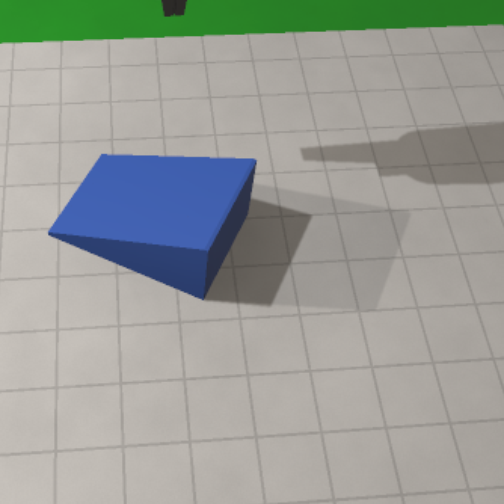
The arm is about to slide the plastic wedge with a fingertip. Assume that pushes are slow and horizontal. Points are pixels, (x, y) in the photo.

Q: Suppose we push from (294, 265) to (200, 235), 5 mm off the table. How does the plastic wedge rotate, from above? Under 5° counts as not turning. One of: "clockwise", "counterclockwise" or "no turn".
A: no turn
